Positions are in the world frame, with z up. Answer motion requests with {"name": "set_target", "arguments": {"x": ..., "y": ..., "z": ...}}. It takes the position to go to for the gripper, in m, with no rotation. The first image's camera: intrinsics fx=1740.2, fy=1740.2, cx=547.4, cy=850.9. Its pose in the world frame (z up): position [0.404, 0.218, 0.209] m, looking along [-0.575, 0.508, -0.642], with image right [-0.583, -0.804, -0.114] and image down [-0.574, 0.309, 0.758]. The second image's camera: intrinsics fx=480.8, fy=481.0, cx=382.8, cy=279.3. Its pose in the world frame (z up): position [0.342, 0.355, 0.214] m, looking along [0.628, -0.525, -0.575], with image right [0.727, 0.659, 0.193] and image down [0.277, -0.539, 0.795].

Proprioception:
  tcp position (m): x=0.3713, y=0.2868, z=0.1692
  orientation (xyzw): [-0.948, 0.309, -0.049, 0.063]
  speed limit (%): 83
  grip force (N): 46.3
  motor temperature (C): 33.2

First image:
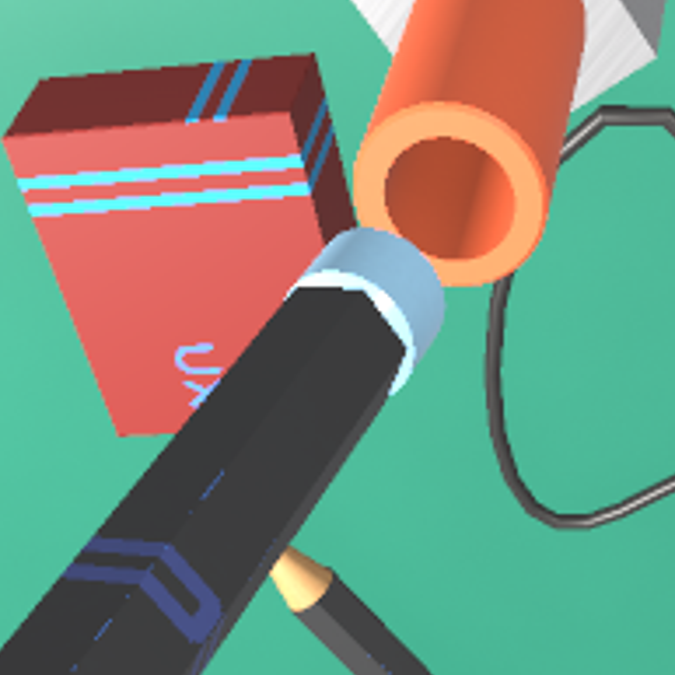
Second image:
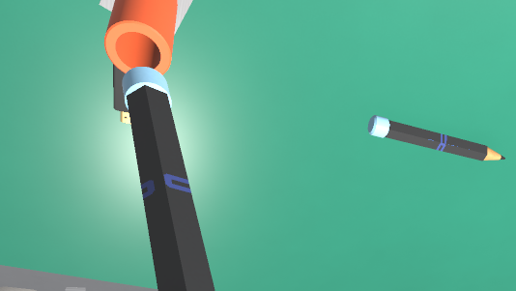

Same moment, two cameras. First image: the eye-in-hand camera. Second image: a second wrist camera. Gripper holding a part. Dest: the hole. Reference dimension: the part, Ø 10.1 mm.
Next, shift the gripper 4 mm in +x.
{"name": "set_target", "arguments": {"x": 0.3753, "y": 0.2868, "z": 0.1692}}

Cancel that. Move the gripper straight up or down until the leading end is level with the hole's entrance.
{"name": "set_target", "arguments": {"x": 0.3713, "y": 0.2868, "z": 0.1546}}
